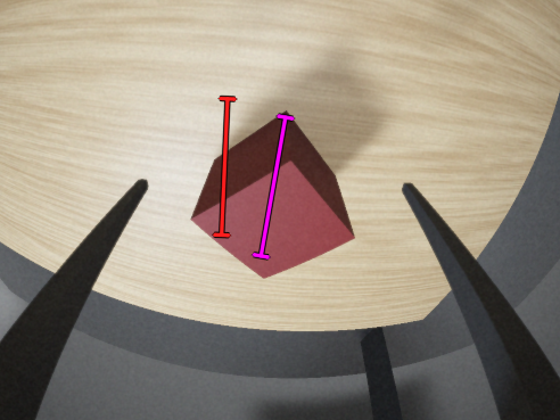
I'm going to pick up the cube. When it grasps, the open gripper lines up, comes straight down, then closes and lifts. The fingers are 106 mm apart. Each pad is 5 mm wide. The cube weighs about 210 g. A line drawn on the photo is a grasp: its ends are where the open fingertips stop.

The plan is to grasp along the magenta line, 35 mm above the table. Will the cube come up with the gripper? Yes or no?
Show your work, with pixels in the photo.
Open fingertips: [261, 255] and [285, 117]
Way in: clear.
The fingers overlap it by 27 mm from their tips.
Width at the pads: 86 mm
Once gripped, the pads press on it head-on.
Weight: about 210 g
Center of mass: [275, 195], 3 mm horizontally from the middle of where it's gripped
The pads can hold that.
Answer: Yes
